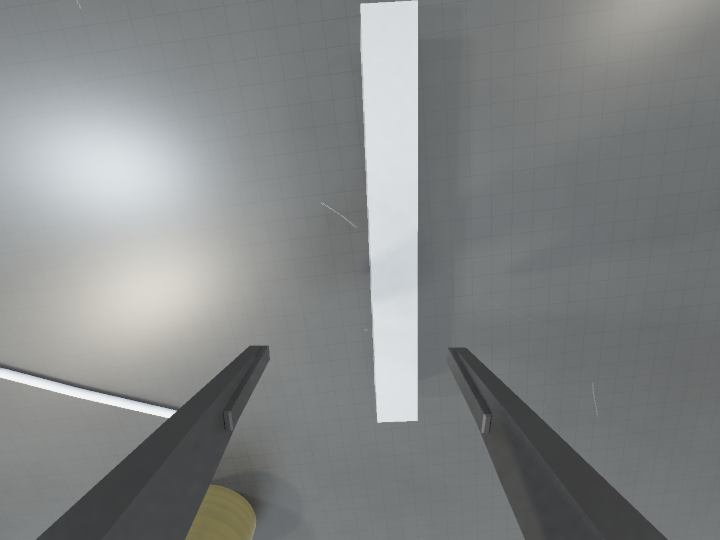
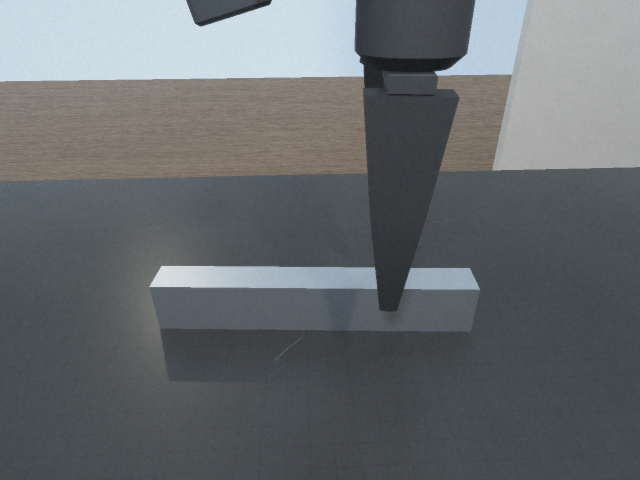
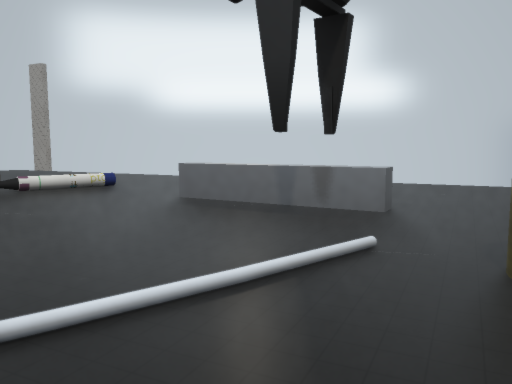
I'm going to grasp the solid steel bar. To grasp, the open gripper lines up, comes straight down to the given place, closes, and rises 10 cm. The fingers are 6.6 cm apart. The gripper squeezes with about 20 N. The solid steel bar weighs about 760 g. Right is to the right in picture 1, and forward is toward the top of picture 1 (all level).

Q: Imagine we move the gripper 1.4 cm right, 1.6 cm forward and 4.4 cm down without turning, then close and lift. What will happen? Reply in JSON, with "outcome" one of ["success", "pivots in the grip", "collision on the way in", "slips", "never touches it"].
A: {"outcome": "success"}
